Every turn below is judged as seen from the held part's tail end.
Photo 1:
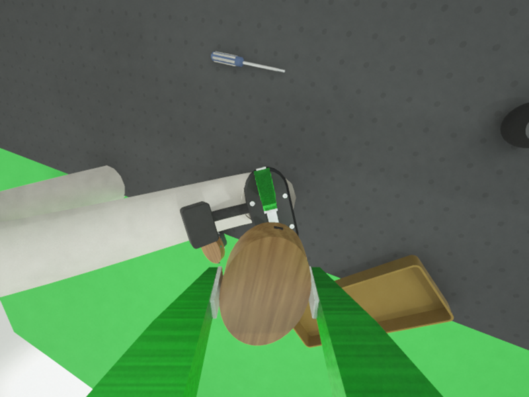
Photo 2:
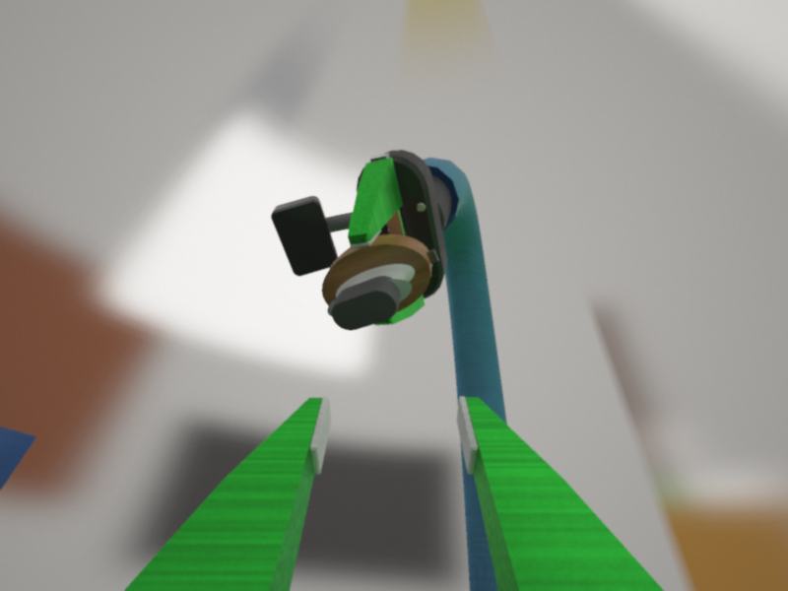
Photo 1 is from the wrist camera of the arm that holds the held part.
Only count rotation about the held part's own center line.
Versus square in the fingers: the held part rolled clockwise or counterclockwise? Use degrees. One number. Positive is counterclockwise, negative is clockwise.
-12
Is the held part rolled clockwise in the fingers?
Yes
